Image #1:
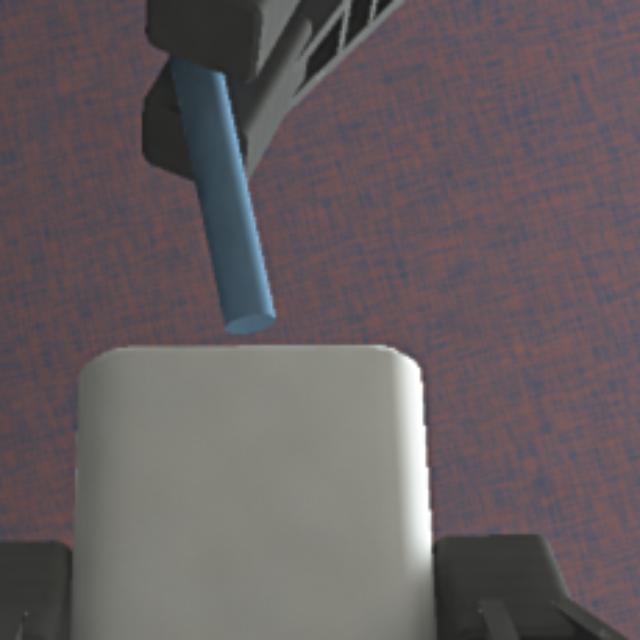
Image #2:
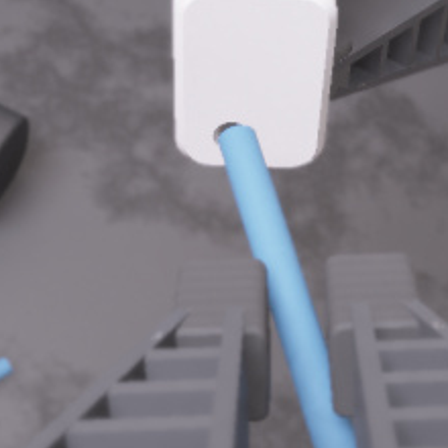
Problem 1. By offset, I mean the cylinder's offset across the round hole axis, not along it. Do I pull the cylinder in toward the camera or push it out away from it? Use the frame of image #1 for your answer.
Push it out away from the camera, 0.7 mm.
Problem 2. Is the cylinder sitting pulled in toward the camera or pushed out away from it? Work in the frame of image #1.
Pulled in toward the camera, 0.7 mm.
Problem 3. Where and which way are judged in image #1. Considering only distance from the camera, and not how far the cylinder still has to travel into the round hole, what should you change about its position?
Move it farther from the camera
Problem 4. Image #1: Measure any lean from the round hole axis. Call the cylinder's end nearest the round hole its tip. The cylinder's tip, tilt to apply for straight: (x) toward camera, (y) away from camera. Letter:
x
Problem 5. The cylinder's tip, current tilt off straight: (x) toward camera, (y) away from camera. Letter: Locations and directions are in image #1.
y
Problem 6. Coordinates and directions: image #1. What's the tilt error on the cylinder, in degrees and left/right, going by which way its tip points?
11° right
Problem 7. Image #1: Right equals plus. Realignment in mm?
-8.2 mm
